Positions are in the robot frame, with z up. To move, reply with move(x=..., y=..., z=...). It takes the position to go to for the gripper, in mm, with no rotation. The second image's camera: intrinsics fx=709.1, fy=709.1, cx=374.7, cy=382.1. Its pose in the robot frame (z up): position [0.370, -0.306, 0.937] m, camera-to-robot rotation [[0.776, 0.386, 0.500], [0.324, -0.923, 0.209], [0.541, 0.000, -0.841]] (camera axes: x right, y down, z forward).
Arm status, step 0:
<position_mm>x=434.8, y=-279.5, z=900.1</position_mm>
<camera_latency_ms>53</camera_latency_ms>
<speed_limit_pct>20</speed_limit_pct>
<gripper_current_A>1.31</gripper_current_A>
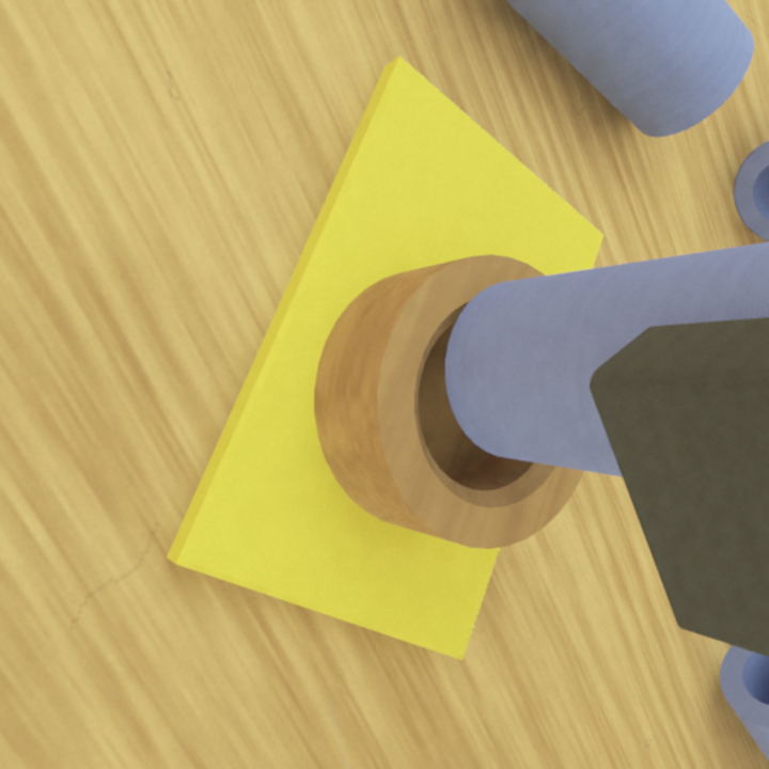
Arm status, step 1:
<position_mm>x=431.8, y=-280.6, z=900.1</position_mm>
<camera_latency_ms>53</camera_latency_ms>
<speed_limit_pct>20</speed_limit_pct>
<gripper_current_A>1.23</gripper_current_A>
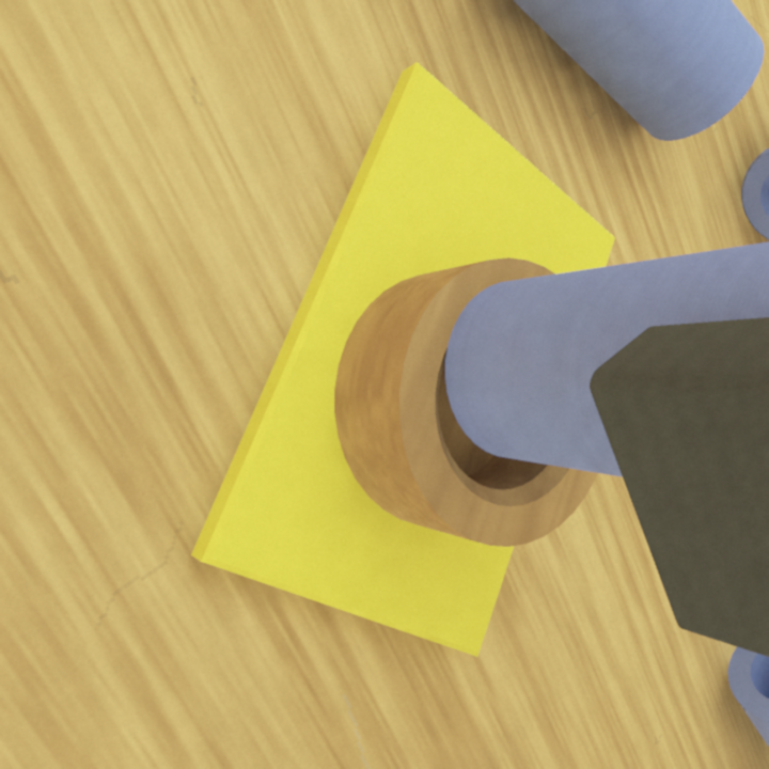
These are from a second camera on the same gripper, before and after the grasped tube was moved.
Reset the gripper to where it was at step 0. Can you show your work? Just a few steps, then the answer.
Now at x=431.8, y=-280.6, z=900.1
Move by x=3.0, y=1.1, z=0.0
x: 431.8 + 3.0 = 434.8
y: -280.6 + 1.1 = -279.5
z: 900.1 + 0.0 = 900.1
Final answer: move(x=434.8, y=-279.5, z=900.1)

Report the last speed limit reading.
20%

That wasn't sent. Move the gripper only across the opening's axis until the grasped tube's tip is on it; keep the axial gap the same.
move(x=434.2, y=-284.4, z=900.1)

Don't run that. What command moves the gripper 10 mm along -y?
move(x=431.8, y=-290.6, z=900.1)
